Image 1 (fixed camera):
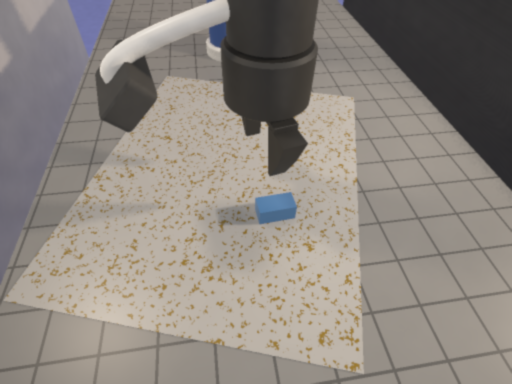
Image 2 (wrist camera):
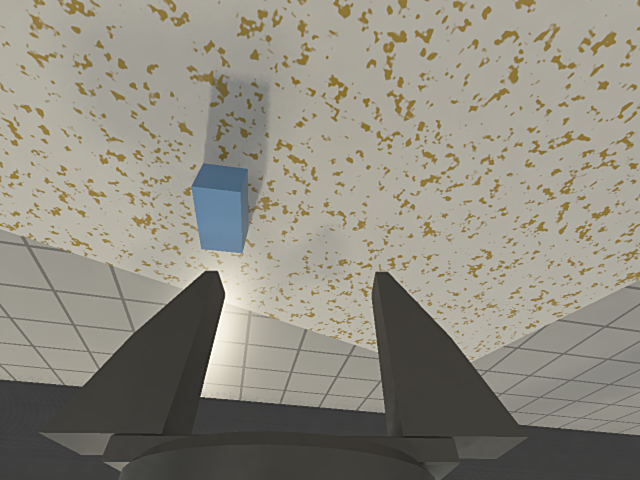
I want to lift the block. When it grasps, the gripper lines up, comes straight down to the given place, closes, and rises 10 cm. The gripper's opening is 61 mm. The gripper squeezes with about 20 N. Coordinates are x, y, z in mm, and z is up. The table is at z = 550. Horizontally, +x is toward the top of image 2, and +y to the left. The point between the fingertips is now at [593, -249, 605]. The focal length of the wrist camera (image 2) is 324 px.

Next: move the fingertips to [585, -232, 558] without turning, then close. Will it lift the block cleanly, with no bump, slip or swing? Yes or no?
No

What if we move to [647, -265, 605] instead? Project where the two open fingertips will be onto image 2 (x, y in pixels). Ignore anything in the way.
[238, 164] and [450, 164]

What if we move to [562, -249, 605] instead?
[235, 322] and [365, 323]

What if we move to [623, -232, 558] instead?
[194, 156] and [331, 156]

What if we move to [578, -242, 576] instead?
[227, 255] and [350, 255]

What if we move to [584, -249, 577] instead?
[239, 248] and [365, 249]

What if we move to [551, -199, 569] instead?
[165, 278] and [271, 279]
